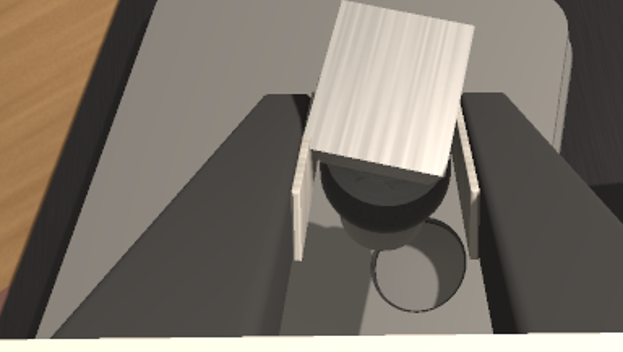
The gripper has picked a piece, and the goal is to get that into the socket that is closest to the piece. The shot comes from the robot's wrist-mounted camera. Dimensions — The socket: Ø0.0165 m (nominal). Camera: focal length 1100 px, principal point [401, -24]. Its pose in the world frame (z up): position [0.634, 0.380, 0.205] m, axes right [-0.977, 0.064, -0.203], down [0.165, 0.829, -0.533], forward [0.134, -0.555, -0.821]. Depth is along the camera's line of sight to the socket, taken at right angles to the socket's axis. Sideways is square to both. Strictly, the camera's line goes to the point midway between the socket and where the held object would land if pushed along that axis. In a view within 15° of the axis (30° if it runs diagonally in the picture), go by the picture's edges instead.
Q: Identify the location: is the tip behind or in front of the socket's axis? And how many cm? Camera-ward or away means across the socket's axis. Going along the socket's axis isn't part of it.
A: Behind, 0.3 cm
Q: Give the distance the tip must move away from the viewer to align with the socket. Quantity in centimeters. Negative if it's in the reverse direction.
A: -0.3
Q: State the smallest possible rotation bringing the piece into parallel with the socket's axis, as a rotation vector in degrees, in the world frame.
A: [0, 14, 0]
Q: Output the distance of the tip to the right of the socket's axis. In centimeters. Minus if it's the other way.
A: -0.1
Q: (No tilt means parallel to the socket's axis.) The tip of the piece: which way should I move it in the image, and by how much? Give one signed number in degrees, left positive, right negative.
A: -12°
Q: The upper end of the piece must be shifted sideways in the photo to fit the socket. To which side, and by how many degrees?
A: Left, 12°
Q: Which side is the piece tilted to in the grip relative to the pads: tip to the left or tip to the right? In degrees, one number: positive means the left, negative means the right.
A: 2
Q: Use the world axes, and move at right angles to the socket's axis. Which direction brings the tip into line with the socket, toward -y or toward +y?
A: +y
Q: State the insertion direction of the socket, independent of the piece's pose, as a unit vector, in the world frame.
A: [0.00, 0.00, -1.00]
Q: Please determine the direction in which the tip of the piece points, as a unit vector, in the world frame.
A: [0.24, 0.00, -0.97]
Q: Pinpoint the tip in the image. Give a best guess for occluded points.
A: [382, 210]
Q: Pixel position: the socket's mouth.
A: [418, 263]
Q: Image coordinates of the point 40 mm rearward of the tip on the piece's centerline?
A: [390, 98]
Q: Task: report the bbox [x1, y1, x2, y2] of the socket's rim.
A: [373, 219, 463, 309]
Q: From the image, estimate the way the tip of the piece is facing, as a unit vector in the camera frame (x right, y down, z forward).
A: [-0.04, 0.55, 0.83]
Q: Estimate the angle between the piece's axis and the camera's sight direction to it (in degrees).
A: 22 degrees
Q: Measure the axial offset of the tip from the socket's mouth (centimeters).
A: 2.0 cm
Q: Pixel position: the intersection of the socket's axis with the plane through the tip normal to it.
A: [395, 225]
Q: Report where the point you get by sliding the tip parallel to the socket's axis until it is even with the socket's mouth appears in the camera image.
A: [406, 249]
